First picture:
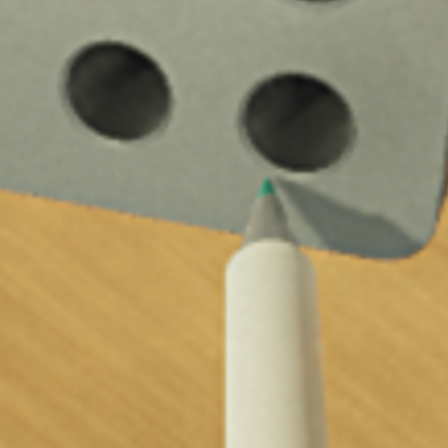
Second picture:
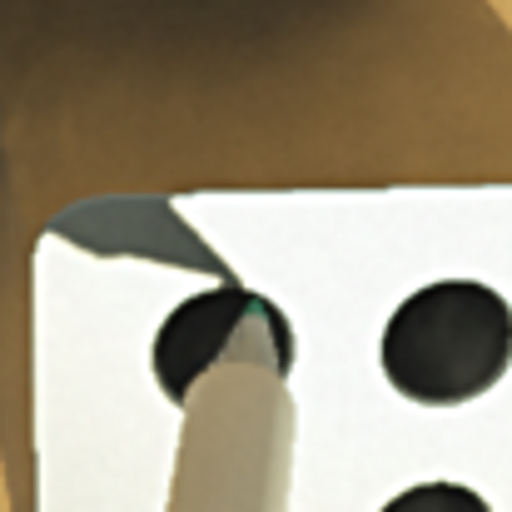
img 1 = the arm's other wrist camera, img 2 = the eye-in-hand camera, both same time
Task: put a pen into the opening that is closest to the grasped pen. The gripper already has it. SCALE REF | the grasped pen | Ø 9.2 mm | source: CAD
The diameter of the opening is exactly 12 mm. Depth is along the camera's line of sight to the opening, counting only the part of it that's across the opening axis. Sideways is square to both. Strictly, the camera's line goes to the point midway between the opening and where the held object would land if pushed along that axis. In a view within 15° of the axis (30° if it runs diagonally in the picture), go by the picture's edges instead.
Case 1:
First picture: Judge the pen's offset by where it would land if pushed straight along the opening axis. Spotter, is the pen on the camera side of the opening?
No
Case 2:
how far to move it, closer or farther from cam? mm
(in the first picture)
closer, 6.3 mm
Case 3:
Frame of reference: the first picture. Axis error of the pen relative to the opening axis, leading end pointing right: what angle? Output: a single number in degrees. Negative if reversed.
-14
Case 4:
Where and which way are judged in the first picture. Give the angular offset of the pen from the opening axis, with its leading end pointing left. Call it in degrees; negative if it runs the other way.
+14
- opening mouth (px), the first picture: [296, 127]
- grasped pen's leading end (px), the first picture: [267, 181]
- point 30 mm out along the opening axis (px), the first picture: [227, 262]
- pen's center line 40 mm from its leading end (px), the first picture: [275, 391]
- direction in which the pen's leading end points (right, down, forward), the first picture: [0.02, -0.50, 0.86]
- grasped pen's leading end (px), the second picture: [256, 303]
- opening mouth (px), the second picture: [224, 353]
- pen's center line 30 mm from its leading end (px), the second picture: [232, 474]
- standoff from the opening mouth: 2.5 mm
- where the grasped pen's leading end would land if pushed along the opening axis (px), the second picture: [250, 290]
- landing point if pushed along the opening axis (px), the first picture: [272, 171]
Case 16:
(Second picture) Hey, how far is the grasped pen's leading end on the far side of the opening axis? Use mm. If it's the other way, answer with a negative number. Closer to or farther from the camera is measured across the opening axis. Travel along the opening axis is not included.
-4.6
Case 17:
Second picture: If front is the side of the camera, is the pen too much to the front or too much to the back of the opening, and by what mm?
Too much to the front, 4.6 mm.
